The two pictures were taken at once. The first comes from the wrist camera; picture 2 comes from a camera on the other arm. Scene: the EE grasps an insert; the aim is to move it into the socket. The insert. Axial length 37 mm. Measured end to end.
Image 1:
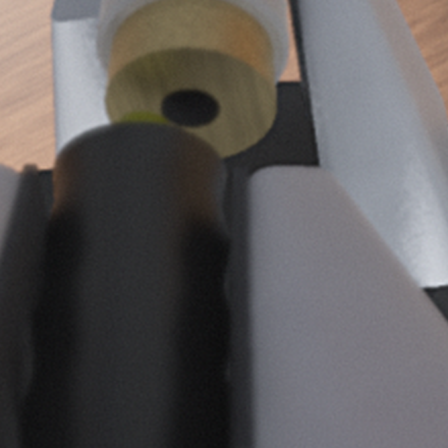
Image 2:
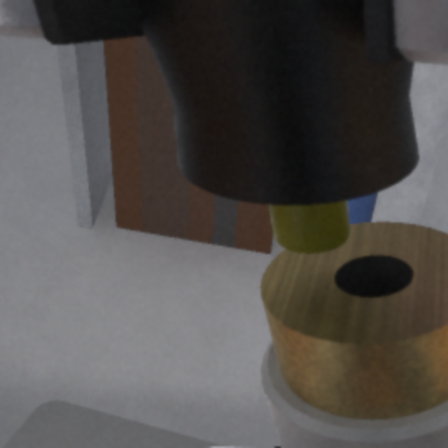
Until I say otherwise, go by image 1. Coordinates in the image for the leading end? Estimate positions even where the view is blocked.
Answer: (142, 128)
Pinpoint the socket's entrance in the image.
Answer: (190, 108)
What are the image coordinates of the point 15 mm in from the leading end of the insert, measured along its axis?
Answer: (135, 278)
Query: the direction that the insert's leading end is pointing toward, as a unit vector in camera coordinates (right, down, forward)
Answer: [-0.02, -0.77, 0.64]
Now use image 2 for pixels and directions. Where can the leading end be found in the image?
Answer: (312, 235)
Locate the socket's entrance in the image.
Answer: (374, 275)
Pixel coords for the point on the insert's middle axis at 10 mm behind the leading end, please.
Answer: (291, 71)
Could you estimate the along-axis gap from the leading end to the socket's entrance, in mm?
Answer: 2.5 mm
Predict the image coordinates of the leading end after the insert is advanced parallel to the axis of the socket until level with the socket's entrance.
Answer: (318, 268)
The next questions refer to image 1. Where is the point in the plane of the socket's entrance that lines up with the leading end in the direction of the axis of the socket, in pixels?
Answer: (144, 107)
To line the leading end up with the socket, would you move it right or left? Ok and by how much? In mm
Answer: right, 4.1 mm
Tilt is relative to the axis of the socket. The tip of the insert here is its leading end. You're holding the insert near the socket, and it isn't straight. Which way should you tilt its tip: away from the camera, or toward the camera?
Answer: toward
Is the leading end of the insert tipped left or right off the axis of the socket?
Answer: left
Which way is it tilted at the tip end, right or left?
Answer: left
